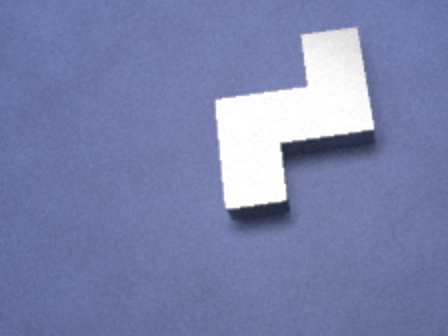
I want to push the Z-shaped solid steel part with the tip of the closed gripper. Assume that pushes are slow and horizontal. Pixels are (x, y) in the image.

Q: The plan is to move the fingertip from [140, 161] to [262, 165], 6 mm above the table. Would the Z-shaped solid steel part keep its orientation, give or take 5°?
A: No.

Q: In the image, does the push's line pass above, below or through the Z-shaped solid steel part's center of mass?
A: Below it

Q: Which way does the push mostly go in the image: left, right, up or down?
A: right
